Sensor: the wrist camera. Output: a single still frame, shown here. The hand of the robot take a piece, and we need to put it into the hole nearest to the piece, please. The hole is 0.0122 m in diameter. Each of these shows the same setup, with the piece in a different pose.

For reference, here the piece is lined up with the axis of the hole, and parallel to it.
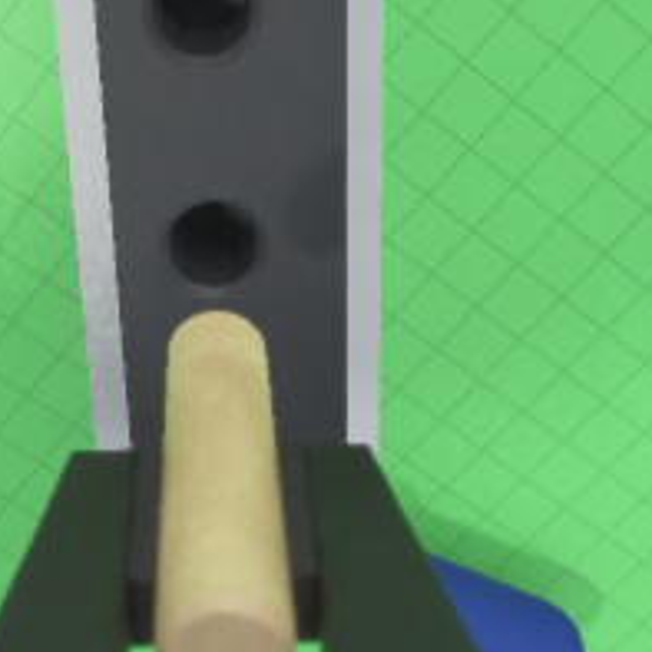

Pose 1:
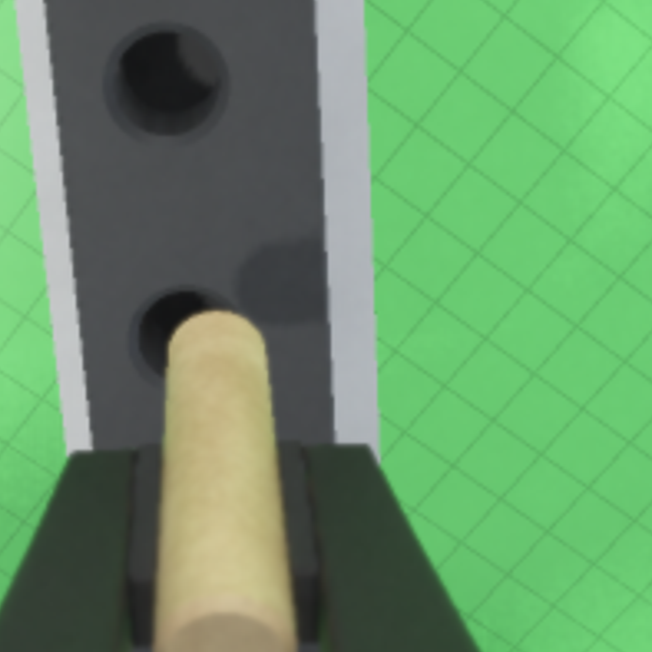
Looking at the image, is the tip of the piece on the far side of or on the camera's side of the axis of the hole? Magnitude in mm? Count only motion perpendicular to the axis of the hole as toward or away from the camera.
5 mm to the camera's side
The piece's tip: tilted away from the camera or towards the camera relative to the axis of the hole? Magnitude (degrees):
6.4° towards
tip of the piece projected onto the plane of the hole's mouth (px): [216, 305]
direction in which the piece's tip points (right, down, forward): [0.00, -0.38, 0.92]

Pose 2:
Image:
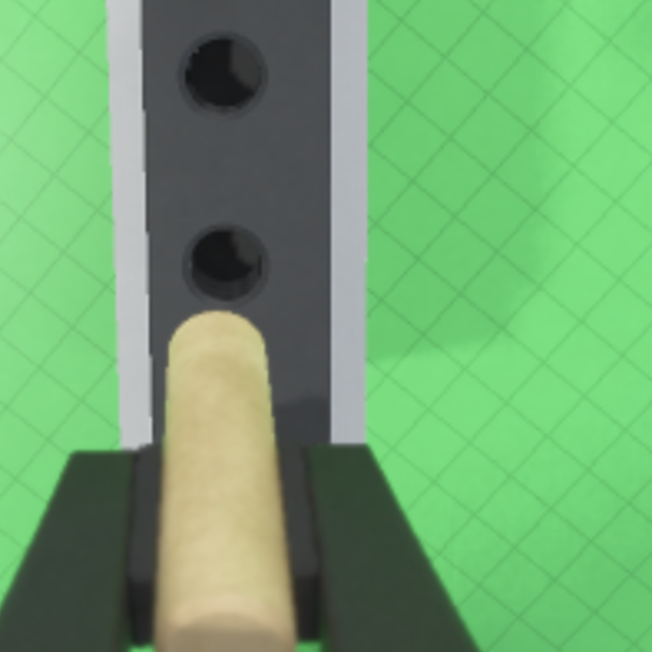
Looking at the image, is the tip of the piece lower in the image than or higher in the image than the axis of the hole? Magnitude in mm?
5 mm higher
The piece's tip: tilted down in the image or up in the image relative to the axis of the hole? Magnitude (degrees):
12.7° up
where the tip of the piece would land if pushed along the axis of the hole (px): [226, 236]
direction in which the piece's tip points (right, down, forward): [0.00, -0.38, 0.92]

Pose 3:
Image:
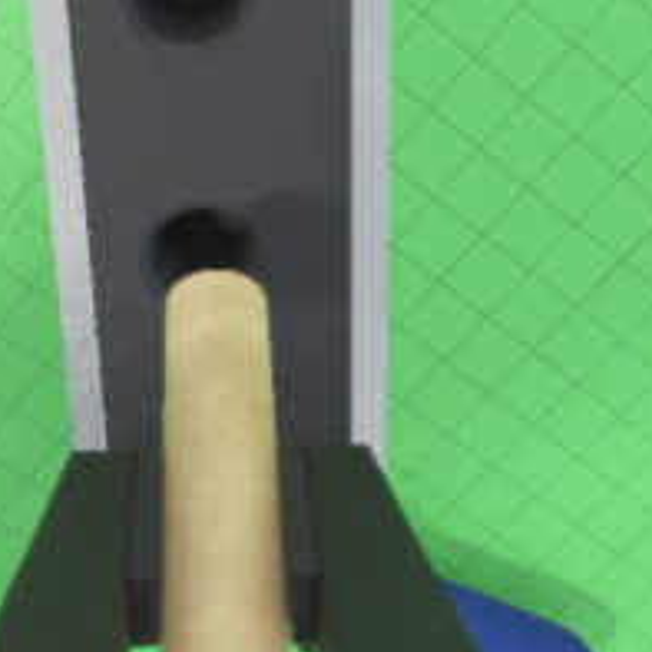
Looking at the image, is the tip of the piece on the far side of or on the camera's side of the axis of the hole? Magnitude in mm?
1 mm to the camera's side
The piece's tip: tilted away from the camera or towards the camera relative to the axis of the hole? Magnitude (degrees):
19.2° towards
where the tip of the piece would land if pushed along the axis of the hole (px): [214, 251]
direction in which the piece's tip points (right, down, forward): [0.00, -0.67, 0.75]

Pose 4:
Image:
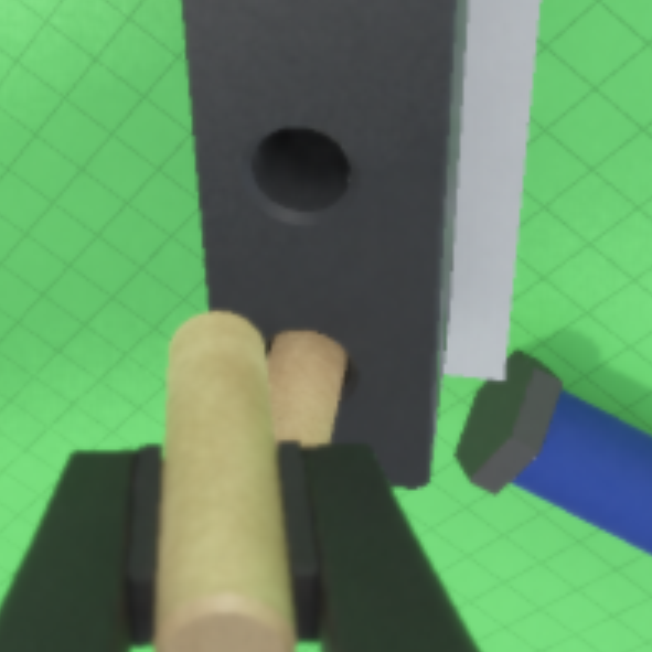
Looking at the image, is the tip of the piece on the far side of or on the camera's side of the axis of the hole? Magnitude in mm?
9 mm to the far side
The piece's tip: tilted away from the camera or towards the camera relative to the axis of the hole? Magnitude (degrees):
16.1° away
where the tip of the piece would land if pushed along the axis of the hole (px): [261, 222]
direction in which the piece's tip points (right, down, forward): [0.00, -0.38, 0.92]

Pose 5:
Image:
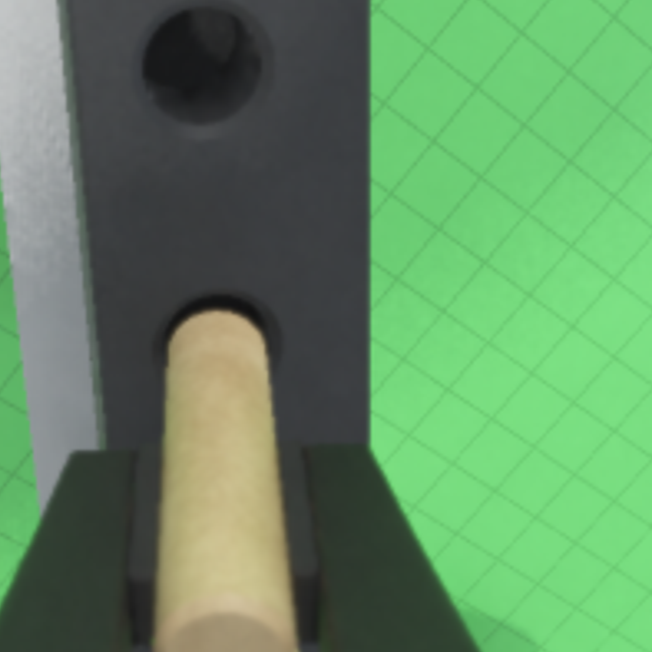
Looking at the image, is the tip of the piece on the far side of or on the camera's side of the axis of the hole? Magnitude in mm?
0 mm
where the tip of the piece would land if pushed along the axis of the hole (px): [215, 347]
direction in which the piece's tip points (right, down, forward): [0.00, -0.38, 0.92]

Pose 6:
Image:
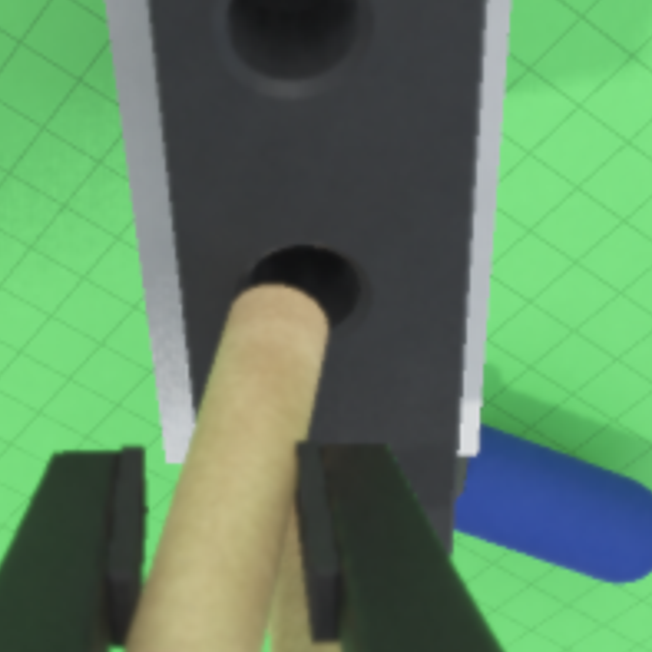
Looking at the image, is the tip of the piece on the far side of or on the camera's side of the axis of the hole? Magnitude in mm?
2 mm to the far side
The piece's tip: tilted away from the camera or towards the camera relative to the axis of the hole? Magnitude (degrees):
1.0° away
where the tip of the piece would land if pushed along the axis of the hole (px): [279, 314]
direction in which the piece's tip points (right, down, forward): [0.22, -0.56, 0.80]
